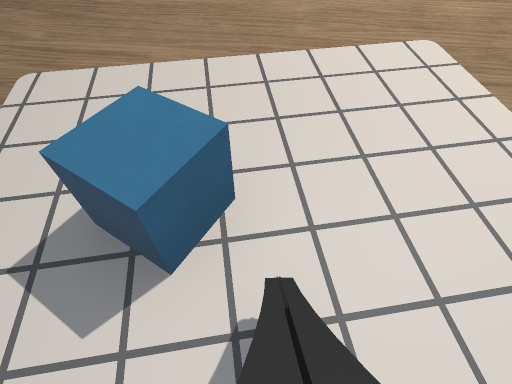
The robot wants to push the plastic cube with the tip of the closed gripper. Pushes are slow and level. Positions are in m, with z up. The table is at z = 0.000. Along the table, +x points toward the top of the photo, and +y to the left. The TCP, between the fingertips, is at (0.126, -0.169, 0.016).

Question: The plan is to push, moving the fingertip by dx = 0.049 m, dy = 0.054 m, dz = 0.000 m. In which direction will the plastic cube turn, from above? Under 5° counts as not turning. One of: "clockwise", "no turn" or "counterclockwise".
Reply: no turn

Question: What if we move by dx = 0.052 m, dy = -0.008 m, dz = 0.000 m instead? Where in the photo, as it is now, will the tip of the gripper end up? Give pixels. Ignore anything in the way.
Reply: (289, 201)
